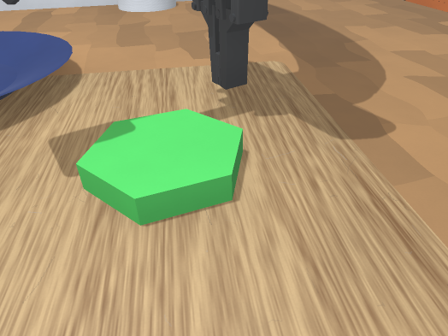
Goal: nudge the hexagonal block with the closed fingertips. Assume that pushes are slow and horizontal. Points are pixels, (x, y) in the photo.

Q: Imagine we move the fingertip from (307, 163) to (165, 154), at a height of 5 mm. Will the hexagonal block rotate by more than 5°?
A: Yes
